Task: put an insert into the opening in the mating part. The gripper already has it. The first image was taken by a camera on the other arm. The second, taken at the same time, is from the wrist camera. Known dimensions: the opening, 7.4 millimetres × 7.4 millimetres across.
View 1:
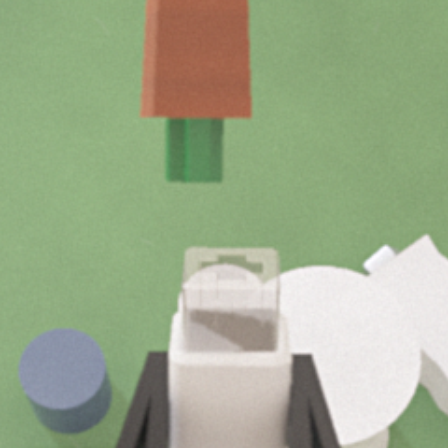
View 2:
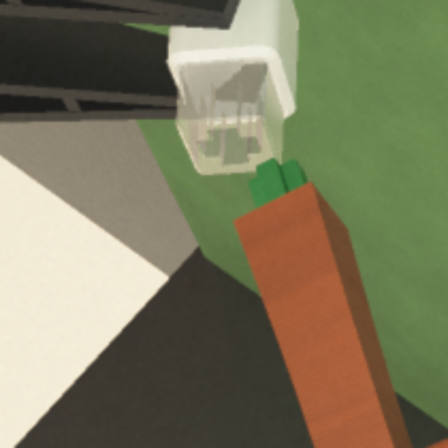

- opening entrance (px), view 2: (229,148)
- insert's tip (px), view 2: (275,174)
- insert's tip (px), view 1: (193,182)
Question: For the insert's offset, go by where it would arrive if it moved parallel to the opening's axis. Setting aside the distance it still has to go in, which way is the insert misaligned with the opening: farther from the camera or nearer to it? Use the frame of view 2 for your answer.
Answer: Nearer
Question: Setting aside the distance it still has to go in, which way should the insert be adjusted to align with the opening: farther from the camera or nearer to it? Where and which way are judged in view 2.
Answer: Farther
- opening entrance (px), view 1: (231,265)
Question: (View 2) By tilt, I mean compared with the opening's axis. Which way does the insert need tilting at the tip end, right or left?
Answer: Right
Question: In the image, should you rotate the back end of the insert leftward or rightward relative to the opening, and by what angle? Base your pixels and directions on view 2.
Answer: Leftward, 16.9°
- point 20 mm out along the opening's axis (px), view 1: (234,96)
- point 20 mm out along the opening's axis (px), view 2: (222,288)
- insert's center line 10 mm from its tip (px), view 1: (194,95)
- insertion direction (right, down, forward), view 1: [0.00, 0.87, 0.49]
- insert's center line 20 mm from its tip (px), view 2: (320,312)
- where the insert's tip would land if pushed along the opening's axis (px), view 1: (193,241)
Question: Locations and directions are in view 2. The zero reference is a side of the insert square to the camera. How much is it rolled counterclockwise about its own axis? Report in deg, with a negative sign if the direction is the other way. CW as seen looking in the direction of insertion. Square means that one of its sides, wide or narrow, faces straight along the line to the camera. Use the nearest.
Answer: 13.5
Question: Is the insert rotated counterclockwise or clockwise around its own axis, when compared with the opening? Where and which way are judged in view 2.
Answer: counterclockwise
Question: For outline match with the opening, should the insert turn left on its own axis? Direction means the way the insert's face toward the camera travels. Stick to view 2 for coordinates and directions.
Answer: no
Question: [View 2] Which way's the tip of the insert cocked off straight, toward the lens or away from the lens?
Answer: Away
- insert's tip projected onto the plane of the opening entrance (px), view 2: (277,120)
